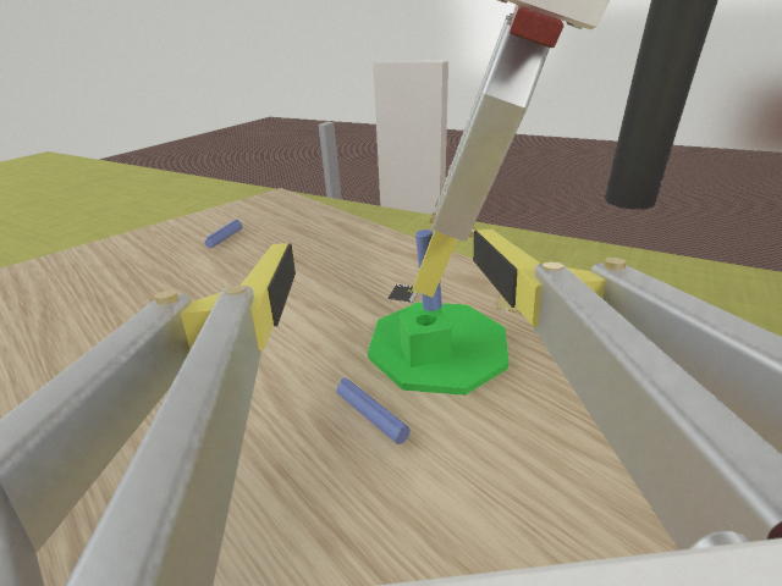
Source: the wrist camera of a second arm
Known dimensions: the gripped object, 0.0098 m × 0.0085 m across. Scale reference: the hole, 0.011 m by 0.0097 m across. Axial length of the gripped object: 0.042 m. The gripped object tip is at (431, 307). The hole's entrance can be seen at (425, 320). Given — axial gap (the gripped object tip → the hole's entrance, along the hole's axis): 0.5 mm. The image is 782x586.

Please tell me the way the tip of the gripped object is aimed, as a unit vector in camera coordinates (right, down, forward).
[0.13, 0.87, 0.48]
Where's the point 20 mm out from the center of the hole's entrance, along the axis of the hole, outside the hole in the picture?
(425, 285)
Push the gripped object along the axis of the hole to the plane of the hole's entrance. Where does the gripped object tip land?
(431, 308)
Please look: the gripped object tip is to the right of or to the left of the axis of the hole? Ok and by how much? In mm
2.9 mm right
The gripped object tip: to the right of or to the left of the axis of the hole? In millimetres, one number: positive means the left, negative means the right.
-2.9
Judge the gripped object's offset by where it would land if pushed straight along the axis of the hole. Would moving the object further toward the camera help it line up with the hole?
Yes
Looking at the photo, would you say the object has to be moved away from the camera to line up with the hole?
No
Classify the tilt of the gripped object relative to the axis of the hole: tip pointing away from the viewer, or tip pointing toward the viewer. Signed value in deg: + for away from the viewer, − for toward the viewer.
-2
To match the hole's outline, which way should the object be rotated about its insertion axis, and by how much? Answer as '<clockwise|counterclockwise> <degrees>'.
counterclockwise 28
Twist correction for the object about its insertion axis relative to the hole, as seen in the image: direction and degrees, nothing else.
counterclockwise 28°
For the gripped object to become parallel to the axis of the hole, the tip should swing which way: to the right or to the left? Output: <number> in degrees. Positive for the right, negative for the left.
-5
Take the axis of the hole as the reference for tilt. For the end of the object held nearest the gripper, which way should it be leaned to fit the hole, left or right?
right
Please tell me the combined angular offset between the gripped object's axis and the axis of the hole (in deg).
6
